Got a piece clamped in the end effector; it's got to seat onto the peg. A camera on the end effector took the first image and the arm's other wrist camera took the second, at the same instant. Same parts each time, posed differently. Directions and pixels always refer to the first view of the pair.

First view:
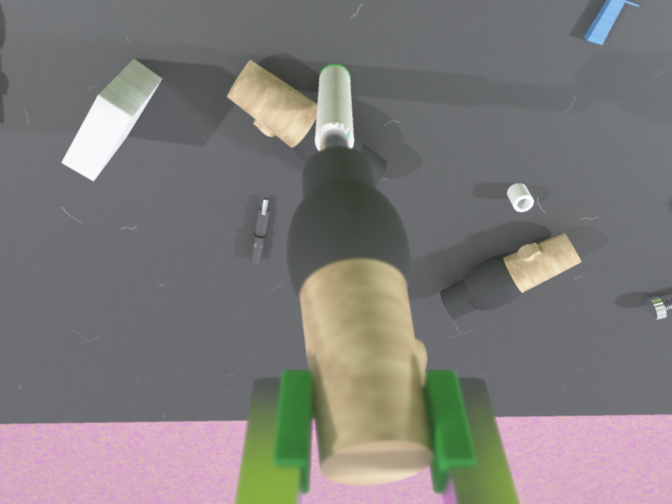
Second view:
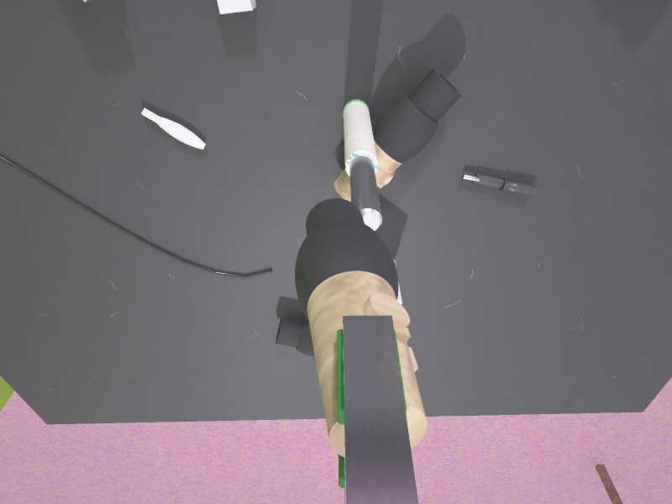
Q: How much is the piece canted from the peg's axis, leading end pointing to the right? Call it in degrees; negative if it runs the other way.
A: -5
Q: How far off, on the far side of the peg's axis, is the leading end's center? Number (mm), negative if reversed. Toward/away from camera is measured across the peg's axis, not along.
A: -15
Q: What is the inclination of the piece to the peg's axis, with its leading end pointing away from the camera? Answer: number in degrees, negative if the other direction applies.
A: -6
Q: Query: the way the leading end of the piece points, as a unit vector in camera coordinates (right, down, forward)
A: [-0.08, -0.71, 0.69]

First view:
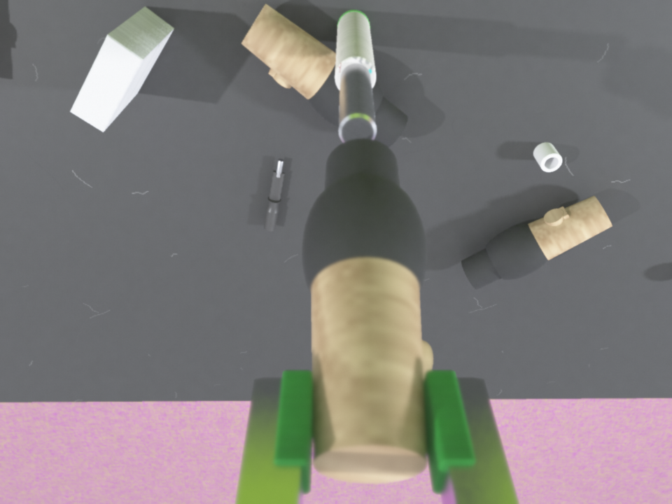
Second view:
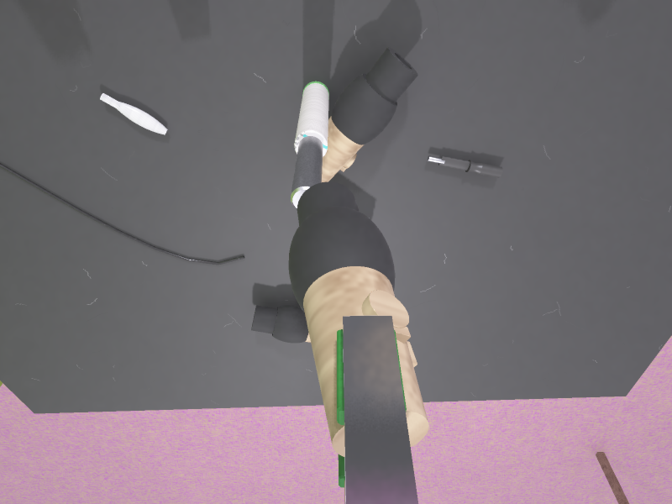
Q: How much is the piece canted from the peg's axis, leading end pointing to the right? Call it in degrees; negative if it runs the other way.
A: 1
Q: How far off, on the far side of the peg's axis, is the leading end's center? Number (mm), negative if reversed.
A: 10
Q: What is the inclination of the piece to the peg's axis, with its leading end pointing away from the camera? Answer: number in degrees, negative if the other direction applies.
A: -8
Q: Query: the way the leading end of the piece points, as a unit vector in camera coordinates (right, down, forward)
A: [0.02, -0.74, 0.67]

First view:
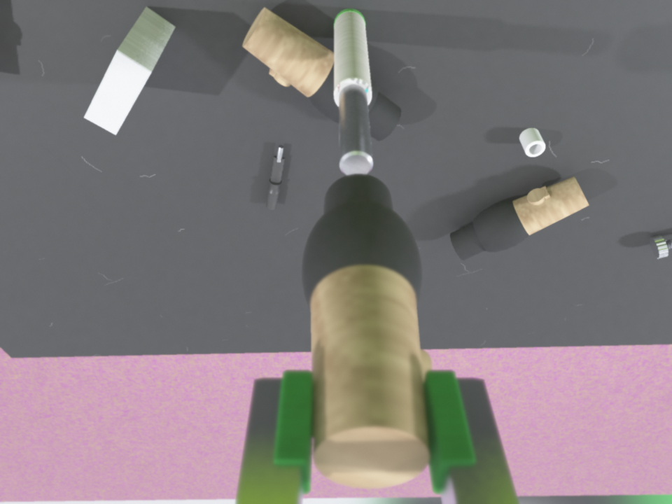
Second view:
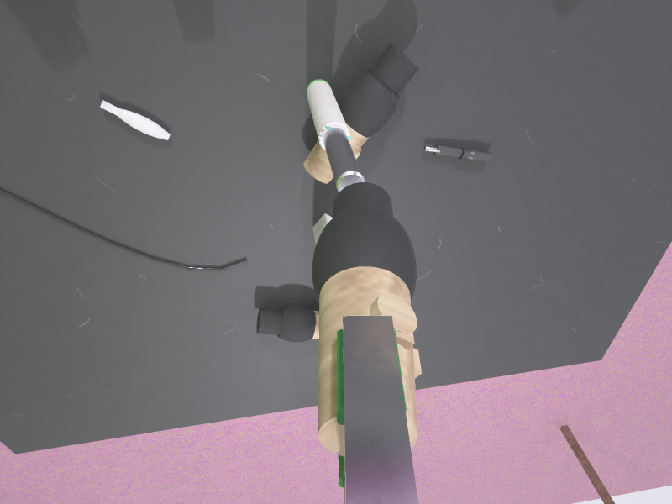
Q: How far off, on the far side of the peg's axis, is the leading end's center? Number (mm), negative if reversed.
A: 2
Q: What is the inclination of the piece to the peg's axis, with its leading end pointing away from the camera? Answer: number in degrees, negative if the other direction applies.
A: 10
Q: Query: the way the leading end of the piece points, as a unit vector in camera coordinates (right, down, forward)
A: [0.01, -0.61, 0.79]

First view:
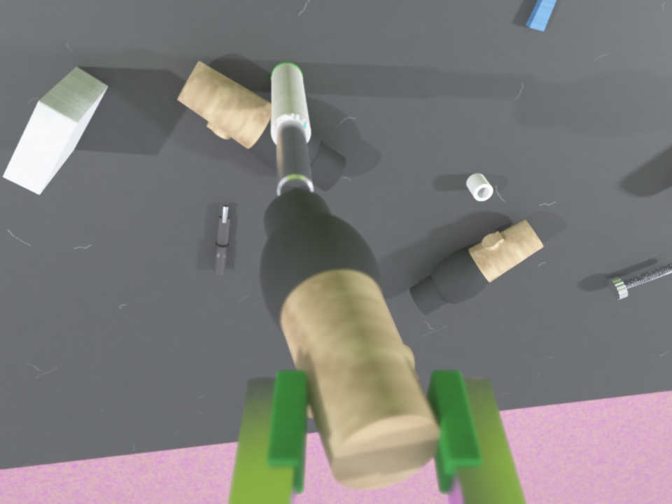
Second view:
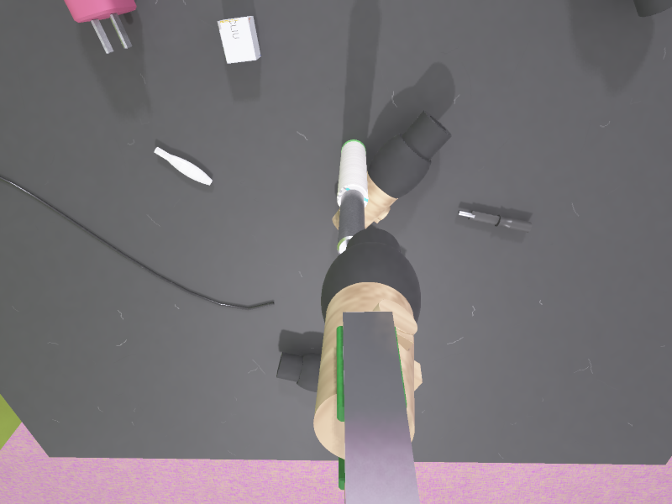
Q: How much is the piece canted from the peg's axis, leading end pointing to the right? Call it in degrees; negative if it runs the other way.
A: -9
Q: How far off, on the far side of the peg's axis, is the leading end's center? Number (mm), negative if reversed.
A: 10
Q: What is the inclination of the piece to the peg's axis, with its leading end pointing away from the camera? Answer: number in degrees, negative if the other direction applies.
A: 3
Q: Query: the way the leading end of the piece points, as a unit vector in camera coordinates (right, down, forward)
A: [-0.25, -0.54, 0.81]

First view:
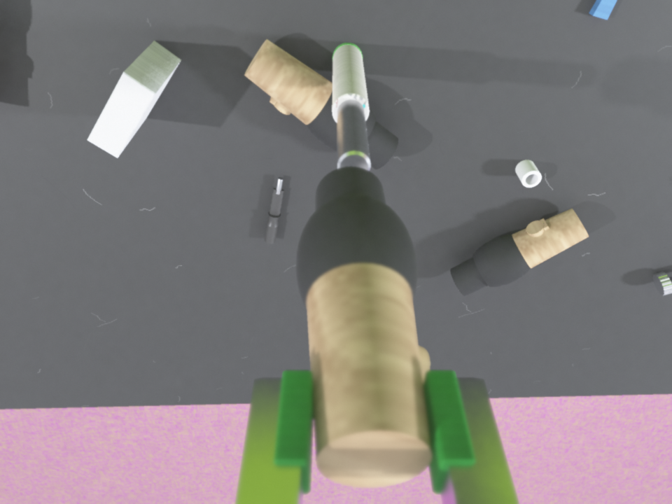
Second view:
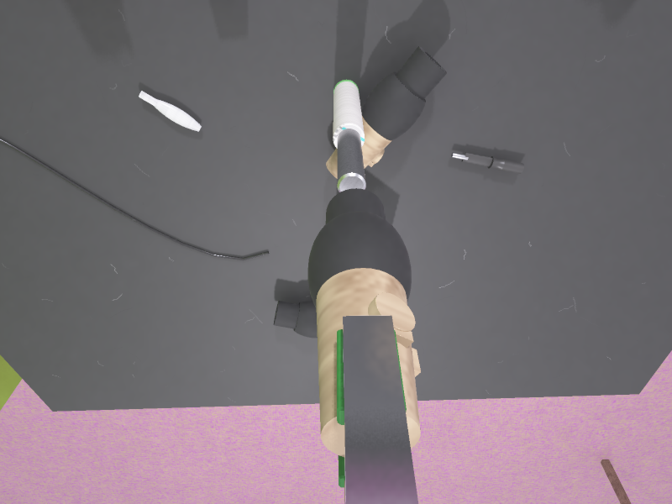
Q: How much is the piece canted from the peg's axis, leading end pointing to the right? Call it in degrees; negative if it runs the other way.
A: -2
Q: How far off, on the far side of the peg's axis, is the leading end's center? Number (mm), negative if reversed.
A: 1
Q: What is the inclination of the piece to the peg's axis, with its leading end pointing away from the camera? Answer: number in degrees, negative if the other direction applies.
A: 0
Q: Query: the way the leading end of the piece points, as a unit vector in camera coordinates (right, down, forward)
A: [-0.03, -0.64, 0.77]
